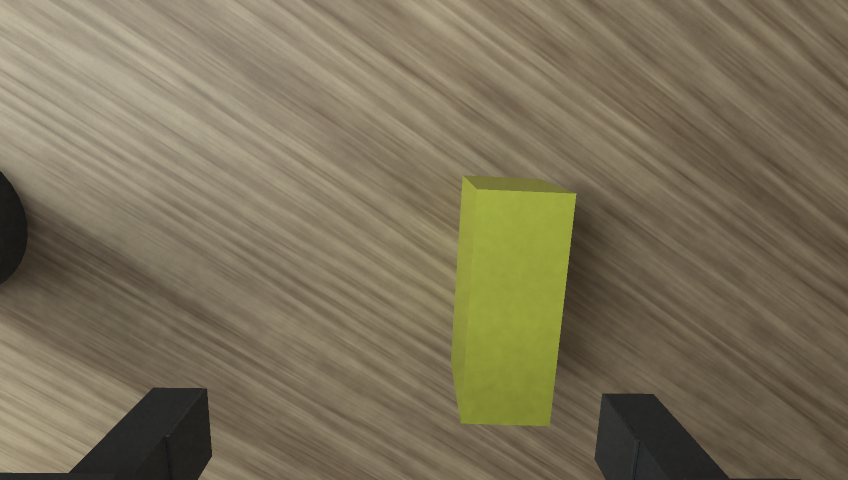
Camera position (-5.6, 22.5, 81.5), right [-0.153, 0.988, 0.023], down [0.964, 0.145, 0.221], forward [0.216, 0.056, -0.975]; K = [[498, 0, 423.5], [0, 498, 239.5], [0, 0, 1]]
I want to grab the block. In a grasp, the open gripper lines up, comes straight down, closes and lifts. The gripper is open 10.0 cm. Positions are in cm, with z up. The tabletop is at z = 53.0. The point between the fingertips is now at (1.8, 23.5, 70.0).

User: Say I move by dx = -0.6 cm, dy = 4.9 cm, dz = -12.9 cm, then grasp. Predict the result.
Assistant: It's held firmly, and lifts cleanly.
